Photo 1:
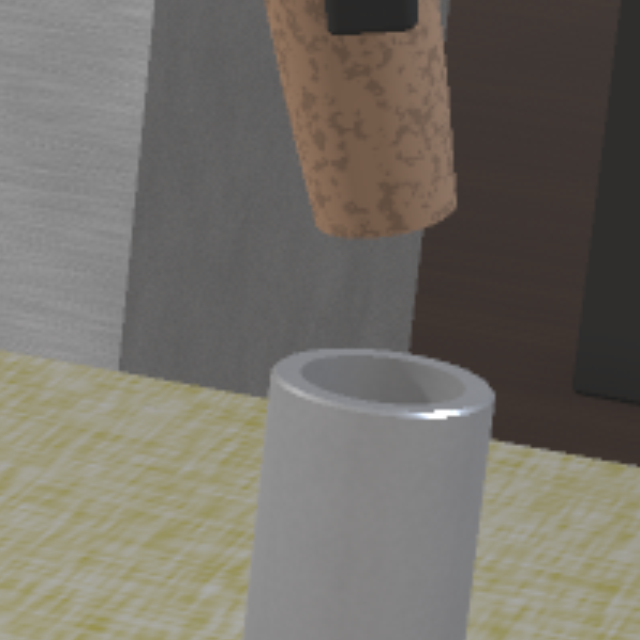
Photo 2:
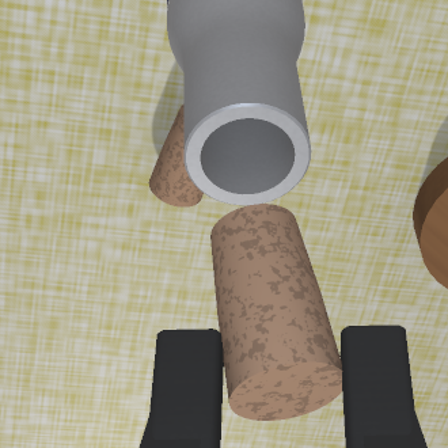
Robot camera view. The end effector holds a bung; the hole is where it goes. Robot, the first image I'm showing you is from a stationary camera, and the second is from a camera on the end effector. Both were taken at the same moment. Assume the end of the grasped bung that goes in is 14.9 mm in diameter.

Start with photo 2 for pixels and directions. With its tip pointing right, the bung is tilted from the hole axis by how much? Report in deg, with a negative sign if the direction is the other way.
-5.9
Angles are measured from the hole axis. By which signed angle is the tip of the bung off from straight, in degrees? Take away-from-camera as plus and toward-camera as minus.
-14.4°
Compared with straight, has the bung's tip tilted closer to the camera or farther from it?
Closer to the camera.
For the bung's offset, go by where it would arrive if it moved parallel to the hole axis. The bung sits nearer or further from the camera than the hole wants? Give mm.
Further, 1.5 mm.
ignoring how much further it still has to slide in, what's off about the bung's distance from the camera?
it's too far
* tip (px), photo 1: (385, 212)
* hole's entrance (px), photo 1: (383, 379)
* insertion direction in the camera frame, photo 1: [-0.05, 0.96, 0.27]
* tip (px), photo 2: (253, 230)
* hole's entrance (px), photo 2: (247, 157)
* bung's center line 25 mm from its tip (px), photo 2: (286, 384)
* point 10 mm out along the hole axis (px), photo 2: (251, 196)
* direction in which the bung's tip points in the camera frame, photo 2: [-0.19, -0.72, 0.67]
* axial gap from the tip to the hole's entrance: 16.2 mm
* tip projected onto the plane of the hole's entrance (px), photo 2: (248, 164)
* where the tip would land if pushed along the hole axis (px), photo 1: (367, 377)
